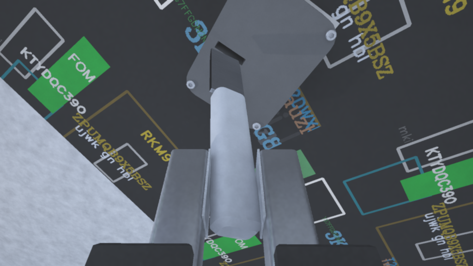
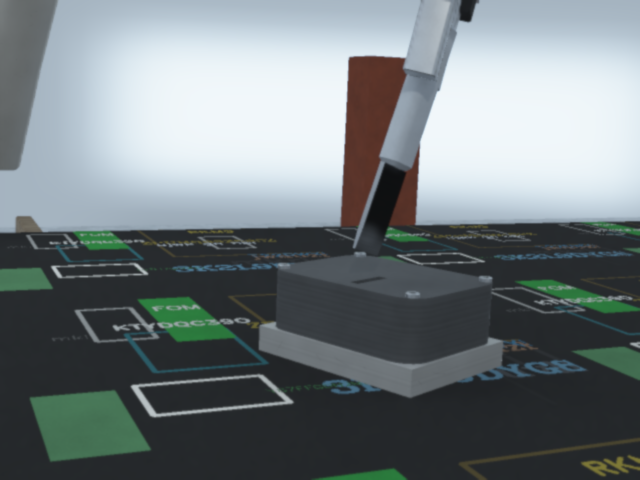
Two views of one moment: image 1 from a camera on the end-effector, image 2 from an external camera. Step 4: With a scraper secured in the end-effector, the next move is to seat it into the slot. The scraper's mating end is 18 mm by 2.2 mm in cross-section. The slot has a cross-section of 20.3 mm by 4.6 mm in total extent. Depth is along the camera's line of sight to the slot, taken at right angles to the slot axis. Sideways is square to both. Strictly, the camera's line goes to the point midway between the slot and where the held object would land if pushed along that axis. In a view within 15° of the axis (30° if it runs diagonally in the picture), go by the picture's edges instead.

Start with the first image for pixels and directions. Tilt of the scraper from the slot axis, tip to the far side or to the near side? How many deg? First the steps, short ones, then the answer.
Tip at (224, 55)
50 mm back along its center line: (228, 112)
If it were straight, that would be at (204, 86)
The difference has a component of 11.5 px to the far side
At about 2.09 px/mm, that's 11.5 / 2.09 = 5.5 mm
Its tail end leans asin(5.5 / 50) = 6° that way, so its tip points to the near side
So: 6° to the near side
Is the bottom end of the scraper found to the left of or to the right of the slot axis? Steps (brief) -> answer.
Tip at (224, 55), slot at (230, 53)
Gap along the axis ≈ 12.6 mm
Pushed straight in, it lands at (228, 49)
Its miss has a component of 3.4 px left
Scale that way ≈ 1.64 px/mm
Offset = 3.4 / 1.64 = 2.1 mm
So: left
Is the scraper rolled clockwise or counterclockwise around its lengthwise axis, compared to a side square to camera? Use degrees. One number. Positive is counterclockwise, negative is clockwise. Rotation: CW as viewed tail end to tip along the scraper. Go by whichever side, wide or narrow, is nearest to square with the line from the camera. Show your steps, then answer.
Across its tip, its midline runs from (211, 48) to (238, 61)
Square to the camera, that would run from (209, 56) to (240, 54)
So it's rolled about 31° clockwise
So: -31
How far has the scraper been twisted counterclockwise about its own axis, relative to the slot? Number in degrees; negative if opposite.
3
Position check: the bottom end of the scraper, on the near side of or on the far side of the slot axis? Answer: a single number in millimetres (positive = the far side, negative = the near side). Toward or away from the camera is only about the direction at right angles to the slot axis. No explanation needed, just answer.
-1.1
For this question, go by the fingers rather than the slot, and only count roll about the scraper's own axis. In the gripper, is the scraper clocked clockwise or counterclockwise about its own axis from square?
clockwise
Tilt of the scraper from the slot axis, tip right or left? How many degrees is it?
17° left
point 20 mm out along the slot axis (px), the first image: (224, 62)
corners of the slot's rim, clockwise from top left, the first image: (218, 40), (245, 59), (241, 65), (214, 47)
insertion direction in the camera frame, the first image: [0.14, -0.52, 0.84]
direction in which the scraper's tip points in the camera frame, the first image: [-0.05, -0.72, 0.69]
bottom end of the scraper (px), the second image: (365, 251)
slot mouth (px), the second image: (368, 280)
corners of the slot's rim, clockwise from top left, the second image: (349, 282), (379, 276), (387, 278), (357, 283)
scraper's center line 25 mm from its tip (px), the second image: (383, 197)
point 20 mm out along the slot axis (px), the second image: (371, 234)
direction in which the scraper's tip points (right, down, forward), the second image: [-0.32, 0.95, 0.01]
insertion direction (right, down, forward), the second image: [-0.04, 0.99, 0.16]
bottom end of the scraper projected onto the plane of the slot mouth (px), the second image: (363, 280)
